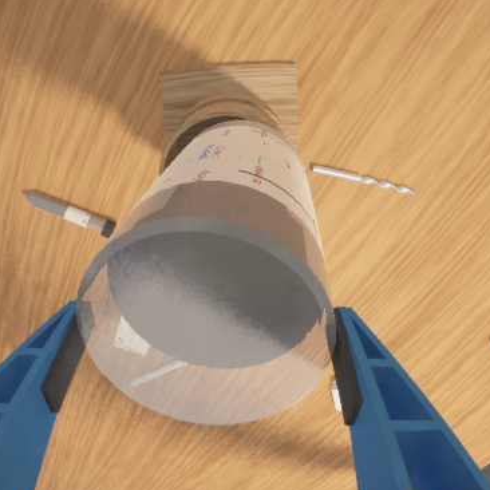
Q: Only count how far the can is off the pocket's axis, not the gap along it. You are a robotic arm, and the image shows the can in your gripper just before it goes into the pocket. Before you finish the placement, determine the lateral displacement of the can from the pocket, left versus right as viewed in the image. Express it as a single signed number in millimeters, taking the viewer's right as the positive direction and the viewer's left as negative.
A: +6.4 mm
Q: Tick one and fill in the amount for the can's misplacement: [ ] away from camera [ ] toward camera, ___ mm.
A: Toward camera, 2.6 mm
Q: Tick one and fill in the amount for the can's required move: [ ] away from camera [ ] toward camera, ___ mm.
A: Away from camera, 2.6 mm
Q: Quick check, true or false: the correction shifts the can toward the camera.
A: False
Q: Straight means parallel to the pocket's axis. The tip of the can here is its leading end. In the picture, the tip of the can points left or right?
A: right
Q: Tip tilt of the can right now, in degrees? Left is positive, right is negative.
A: -4°
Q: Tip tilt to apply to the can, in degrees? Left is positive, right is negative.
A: +4°
